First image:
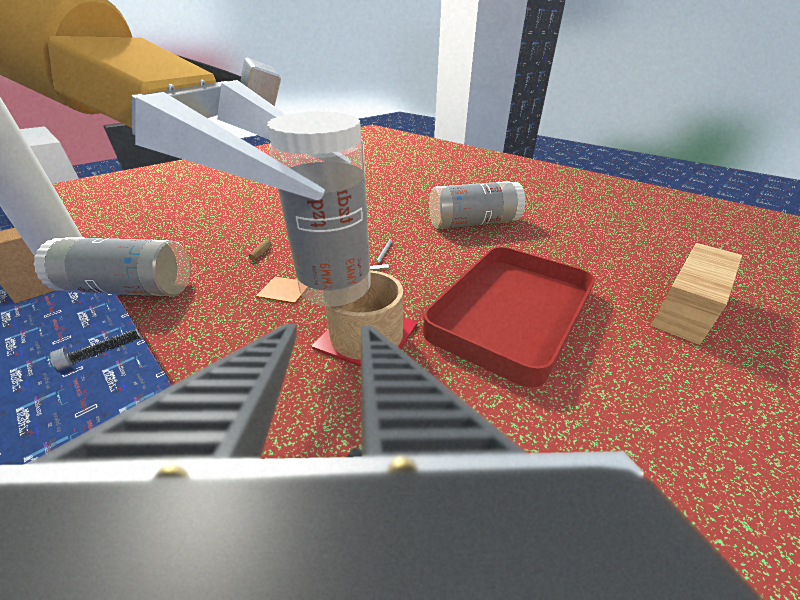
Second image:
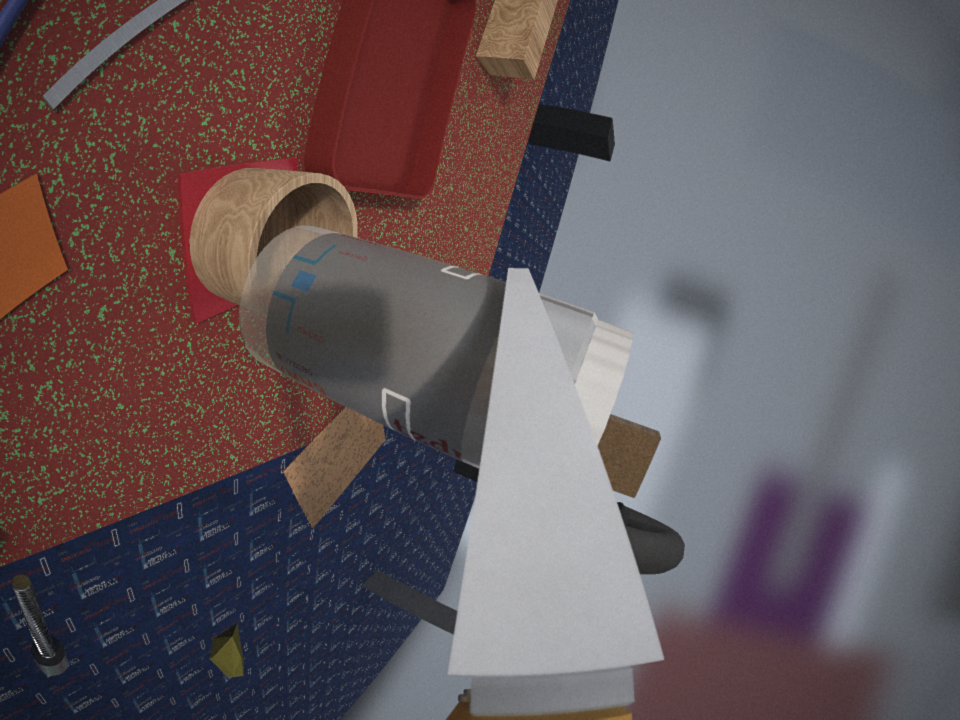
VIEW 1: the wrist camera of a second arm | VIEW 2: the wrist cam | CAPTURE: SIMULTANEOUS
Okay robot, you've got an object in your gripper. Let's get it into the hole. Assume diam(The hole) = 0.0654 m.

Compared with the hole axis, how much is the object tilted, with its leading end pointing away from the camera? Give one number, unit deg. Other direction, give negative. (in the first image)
3

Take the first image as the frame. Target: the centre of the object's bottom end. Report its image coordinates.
(335, 285)

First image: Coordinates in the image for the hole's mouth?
(363, 290)

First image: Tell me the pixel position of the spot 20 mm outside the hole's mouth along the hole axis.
(362, 272)

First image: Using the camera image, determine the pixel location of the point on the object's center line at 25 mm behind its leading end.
(332, 262)

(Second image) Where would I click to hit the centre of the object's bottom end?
(291, 296)

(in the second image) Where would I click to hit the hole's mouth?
(309, 250)

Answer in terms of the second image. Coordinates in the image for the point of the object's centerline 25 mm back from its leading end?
(333, 312)

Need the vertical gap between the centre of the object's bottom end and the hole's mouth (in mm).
9 mm

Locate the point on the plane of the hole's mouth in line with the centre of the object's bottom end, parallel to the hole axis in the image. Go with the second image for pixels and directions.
(278, 291)

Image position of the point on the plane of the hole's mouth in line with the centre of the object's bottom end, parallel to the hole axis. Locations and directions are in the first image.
(336, 293)

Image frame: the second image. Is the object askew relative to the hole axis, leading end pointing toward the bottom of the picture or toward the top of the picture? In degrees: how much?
Up, 1°
